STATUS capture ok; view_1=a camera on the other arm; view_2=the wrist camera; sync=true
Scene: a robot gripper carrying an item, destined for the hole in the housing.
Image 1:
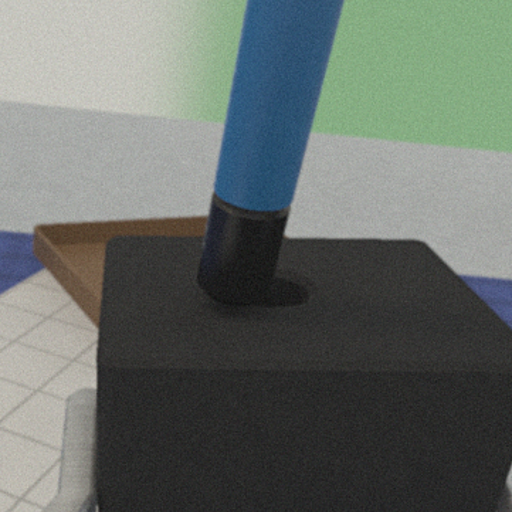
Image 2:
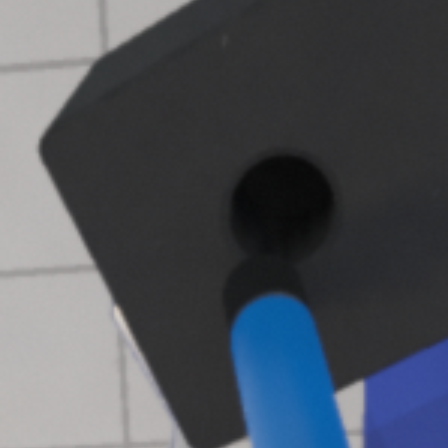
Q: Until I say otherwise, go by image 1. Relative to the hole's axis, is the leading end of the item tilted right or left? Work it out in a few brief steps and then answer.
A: Leading end at x=231, y=290
20 mm back along its center line: x=269, y=115
If it were straight, that would be at x=248, y=105
The difference has a component of 22.2 px right
At about 10.2 px/mm, that's 22.2 / 10.2 = 2.2 mm
Its rear end leans asin(2.2 / 20) = 6° that way, so its leading end points left
So: left
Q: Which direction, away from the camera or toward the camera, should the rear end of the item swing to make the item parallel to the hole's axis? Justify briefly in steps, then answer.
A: If it were straight, the item would be seen about 67° from end-on
It's seen about 59° from end-on
Its rear end leans 67 - 59 = 8° toward the camera, so its leading end points away from the camera
So: away
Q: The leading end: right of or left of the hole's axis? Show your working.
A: Leading end at x=231, y=290, hole at x=264, y=285
Gap along the axis ≈ 1.7 mm
Pushed straight in, it lands at x=230, y=303
Its miss has a component of 32.0 px left
Scale that way ≈ 8.47 px/mm
Offset = 32.0 / 8.47 = 3.8 mm
So: left
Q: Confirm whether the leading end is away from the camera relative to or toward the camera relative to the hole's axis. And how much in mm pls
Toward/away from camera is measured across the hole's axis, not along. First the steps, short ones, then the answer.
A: Image 1: leading end at x=231, y=290, hole at x=264, y=285
Image 2: leading end at x=261, y=290, hole at x=281, y=214
Let g be the gap along the axis, d the offset away from image 1's camera, and s the offset to the right in image 1
s ≈ -3.8 mm
In image 1 it looks -0.9 mm out along the axis: 0.93 g + 0.38 d + 0.01 s = -0.9
In image 2 it looks 7.5 mm out along the axis: 0.23 g - 0.89 d - 0.39 s = 7.5
Solving: g = 1.7 mm, d = -6.3 mm
So: toward, 6.3 mm
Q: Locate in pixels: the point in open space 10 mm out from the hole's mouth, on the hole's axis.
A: x=274, y=204
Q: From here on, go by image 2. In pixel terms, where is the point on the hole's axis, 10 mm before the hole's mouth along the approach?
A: x=277, y=239
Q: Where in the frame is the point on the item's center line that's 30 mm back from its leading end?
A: x=292, y=418
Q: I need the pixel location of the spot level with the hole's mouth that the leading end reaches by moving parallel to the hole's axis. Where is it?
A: x=262, y=286
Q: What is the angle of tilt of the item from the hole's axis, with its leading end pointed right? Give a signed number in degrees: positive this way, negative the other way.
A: -9
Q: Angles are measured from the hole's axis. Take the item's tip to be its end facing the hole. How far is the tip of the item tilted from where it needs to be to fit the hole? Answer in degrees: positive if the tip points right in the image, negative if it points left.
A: -9°
